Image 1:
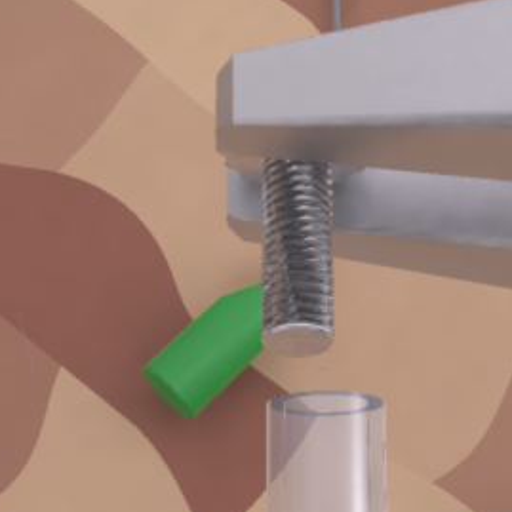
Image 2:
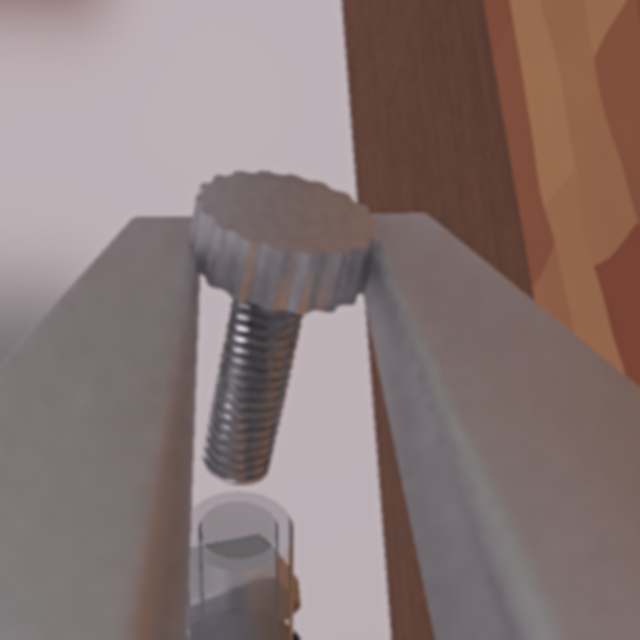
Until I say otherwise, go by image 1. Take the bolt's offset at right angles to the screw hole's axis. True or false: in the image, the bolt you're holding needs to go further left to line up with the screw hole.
False

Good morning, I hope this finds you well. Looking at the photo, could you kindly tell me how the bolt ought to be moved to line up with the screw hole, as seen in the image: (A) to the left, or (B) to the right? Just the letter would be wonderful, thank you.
B

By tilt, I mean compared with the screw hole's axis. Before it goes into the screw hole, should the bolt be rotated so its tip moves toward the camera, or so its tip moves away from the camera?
It should be rotated so its tip moves away from the camera.
